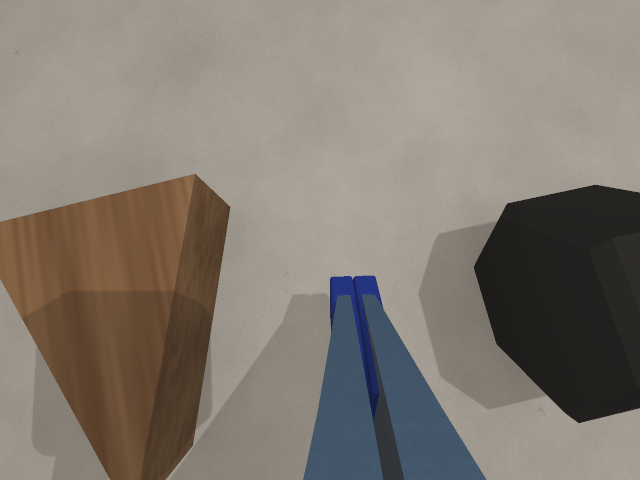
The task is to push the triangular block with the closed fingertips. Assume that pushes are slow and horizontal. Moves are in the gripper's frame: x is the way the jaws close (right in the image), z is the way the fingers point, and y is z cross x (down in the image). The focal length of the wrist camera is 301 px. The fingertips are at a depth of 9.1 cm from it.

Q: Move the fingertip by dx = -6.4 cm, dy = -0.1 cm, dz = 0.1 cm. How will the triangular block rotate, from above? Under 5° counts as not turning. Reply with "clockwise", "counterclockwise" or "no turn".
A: no turn

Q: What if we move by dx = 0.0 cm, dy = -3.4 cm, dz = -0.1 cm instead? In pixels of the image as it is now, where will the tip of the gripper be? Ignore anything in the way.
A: [359, 195]

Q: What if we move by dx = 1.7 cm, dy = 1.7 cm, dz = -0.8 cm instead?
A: [405, 349]

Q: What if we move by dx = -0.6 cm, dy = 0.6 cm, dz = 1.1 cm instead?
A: [331, 283]
